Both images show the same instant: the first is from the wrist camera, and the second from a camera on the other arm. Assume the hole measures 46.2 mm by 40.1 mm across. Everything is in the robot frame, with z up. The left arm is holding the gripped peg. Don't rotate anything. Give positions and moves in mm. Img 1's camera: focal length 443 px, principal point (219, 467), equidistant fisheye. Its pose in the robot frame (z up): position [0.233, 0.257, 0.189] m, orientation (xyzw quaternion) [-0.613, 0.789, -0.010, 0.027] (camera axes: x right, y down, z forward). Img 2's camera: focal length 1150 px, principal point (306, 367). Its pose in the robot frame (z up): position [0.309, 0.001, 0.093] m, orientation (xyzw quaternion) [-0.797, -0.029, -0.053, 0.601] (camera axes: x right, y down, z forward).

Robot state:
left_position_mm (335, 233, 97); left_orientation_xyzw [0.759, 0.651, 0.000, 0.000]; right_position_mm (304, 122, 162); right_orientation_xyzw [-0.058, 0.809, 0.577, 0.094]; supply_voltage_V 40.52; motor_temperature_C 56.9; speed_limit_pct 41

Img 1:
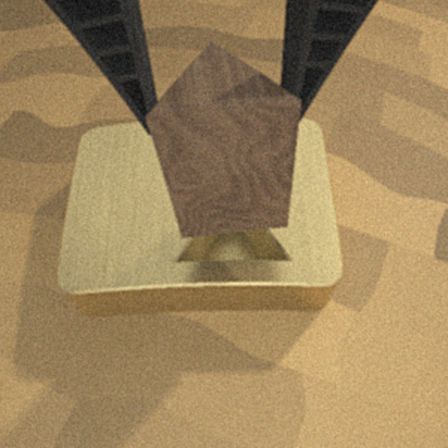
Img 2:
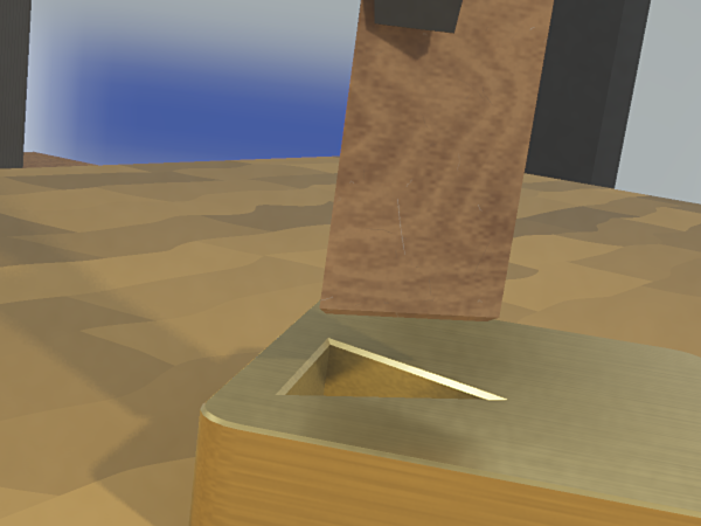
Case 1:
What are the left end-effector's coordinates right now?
(335, 233, 97)

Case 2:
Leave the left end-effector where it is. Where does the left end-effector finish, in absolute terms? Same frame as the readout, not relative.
(335, 233, 97)
